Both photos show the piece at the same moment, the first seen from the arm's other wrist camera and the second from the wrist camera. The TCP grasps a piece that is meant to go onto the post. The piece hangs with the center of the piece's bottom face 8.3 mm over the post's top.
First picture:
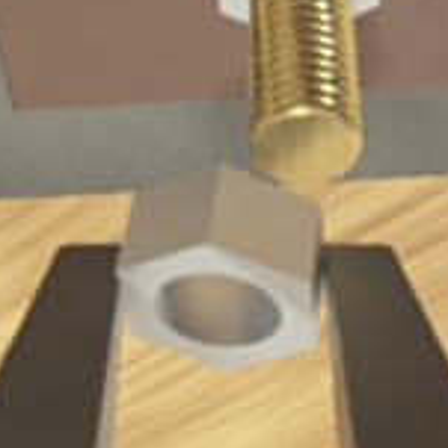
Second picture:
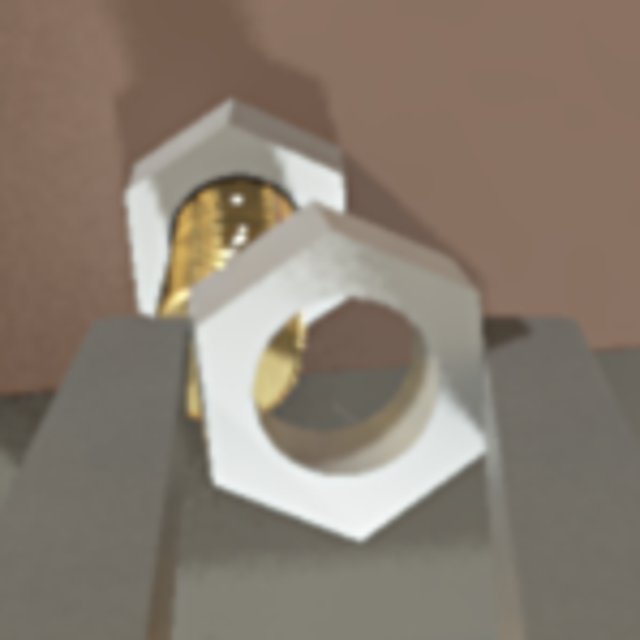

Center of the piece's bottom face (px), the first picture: [231, 231]
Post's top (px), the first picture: [306, 149]
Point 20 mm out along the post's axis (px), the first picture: [313, 298]
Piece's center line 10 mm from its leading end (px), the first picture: [218, 309]
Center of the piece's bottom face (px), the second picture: [326, 346]
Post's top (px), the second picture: [223, 353]
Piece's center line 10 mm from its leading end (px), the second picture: [345, 387]
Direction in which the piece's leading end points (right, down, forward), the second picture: [-0.14, -0.27, 0.95]
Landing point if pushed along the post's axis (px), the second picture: [326, 310]
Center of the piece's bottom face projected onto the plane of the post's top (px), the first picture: [231, 172]
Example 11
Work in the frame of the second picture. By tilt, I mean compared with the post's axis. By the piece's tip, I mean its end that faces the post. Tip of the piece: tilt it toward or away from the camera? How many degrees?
Toward, 4°
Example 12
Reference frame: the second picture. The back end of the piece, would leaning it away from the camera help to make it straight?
Yes
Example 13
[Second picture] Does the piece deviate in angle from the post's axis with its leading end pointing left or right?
Left
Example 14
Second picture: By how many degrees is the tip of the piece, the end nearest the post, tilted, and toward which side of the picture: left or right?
8° to the left
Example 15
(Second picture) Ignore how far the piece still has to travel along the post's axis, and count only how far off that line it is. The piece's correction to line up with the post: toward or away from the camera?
Away
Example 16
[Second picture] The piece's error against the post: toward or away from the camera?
Toward
